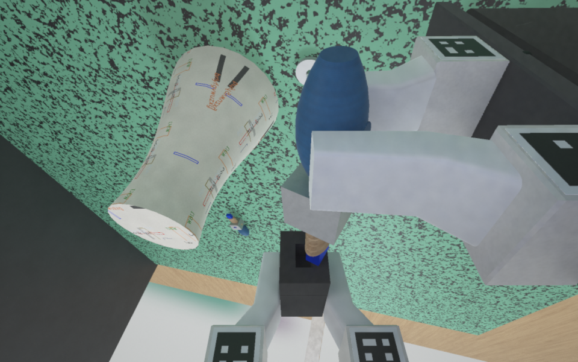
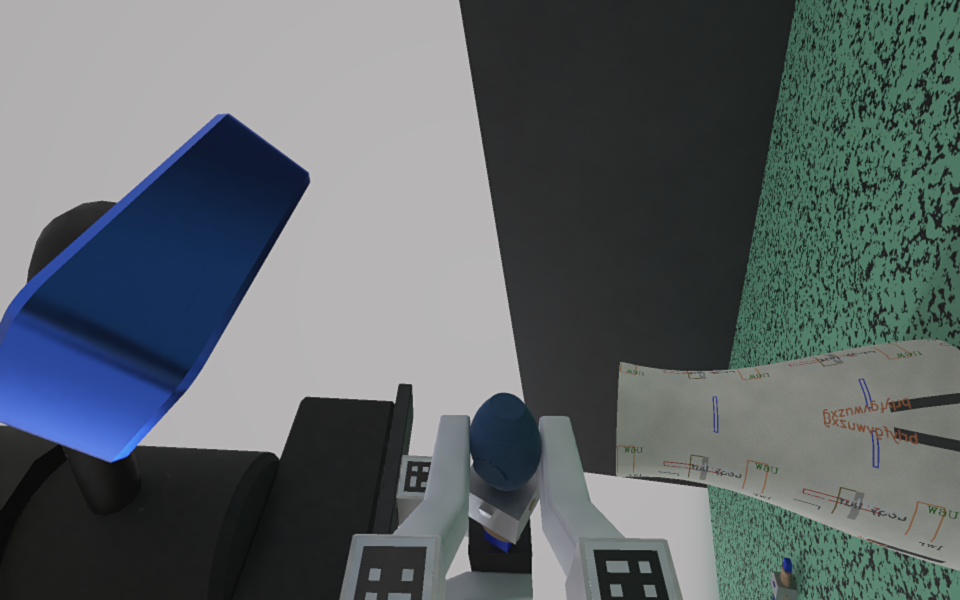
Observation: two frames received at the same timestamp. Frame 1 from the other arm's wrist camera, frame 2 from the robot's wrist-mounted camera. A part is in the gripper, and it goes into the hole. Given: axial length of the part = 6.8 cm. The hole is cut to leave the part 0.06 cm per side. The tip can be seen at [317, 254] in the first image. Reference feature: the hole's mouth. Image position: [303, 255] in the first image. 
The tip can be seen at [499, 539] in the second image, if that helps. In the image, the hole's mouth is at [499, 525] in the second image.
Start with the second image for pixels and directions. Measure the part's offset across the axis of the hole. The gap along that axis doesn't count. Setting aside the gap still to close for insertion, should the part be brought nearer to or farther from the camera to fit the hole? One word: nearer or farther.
farther
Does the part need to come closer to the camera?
No.
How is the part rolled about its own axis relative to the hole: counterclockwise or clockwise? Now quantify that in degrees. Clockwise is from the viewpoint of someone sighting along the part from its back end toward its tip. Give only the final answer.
30° clockwise
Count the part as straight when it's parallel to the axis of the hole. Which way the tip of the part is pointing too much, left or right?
It points too much to the left.
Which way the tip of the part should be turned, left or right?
It should be turned to the right.
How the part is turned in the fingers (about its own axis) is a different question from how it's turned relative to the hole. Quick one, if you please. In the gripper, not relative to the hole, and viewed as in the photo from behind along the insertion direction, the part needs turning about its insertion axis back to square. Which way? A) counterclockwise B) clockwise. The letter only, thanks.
A
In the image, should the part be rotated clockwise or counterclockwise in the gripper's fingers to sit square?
counterclockwise
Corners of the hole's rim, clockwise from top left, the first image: [295, 243], [311, 243], [313, 267], [295, 267]
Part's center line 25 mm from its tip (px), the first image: [322, 206]
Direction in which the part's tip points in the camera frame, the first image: [0.01, 0.72, 0.69]
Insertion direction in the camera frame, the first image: [0.00, 0.67, 0.74]
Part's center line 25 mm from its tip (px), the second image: [501, 499]
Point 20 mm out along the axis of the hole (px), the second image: [497, 495]
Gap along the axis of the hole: 0.1 cm
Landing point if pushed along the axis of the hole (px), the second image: [499, 540]
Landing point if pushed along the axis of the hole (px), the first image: [317, 255]
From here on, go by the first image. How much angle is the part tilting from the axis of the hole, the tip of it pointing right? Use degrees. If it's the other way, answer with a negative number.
+1
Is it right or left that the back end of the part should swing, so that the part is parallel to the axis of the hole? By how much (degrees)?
1° right
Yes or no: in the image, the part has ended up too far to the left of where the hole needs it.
No
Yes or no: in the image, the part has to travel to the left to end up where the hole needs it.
Yes
